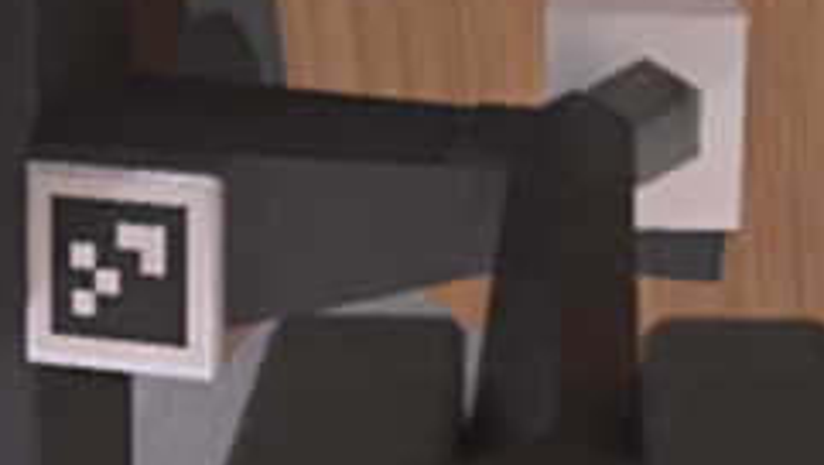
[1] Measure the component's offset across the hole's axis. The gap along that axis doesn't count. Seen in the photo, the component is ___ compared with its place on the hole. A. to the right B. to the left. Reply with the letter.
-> B
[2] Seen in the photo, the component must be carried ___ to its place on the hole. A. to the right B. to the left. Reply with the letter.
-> A
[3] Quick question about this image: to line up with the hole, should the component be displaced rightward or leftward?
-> It should be displaced rightward.
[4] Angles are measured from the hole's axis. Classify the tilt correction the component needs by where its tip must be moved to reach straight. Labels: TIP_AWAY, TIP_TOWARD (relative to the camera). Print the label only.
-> TIP_AWAY
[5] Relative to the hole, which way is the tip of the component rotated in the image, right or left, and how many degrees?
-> Right, 2 degrees
